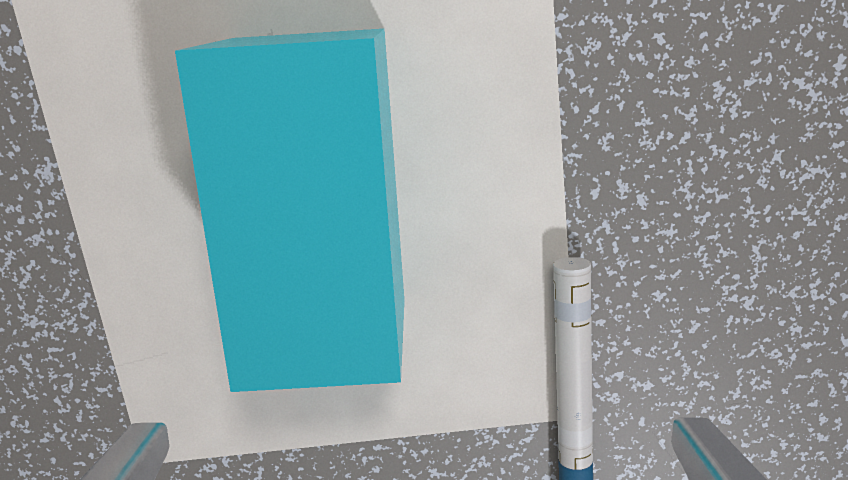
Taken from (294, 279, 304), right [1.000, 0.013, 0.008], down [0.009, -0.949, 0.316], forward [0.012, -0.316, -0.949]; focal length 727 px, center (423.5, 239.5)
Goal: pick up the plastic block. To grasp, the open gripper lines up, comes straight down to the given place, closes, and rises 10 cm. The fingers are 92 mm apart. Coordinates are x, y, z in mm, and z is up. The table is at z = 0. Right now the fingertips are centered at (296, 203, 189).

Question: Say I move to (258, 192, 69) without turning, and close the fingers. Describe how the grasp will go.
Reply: It's held firmly, and lifts cleanly.
